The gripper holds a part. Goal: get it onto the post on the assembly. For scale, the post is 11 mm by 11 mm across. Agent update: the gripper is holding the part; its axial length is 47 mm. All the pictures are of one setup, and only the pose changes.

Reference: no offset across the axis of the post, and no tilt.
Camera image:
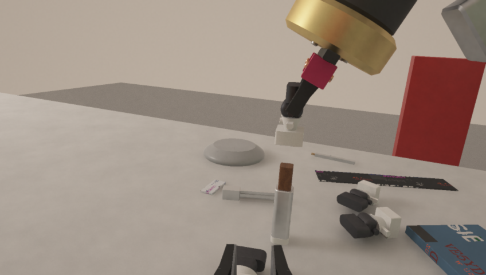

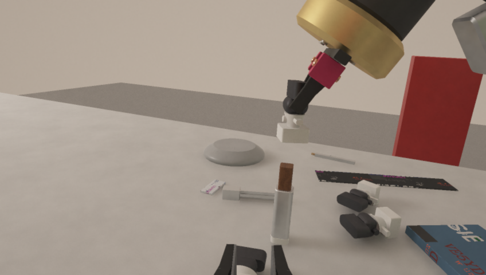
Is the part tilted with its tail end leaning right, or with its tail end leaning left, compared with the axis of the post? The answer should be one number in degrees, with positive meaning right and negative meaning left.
0
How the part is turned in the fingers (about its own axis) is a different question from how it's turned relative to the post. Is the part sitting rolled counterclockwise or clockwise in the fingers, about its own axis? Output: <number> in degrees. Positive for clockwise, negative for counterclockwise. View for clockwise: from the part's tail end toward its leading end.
-15
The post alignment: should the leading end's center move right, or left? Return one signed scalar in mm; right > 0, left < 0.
-2.0
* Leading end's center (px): [291, 139]
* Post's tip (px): [286, 165]

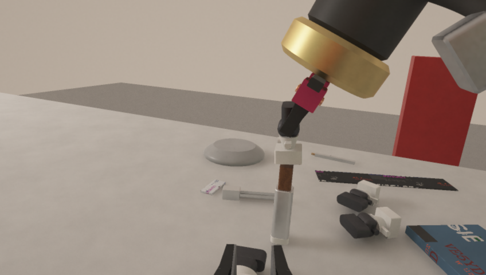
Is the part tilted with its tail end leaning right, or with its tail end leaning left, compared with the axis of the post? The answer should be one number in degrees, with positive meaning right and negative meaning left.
-5
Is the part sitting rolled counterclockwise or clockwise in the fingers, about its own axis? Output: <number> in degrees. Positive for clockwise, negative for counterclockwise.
-7
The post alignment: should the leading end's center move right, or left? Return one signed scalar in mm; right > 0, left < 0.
-1.0
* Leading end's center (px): [288, 160]
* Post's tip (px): [286, 165]
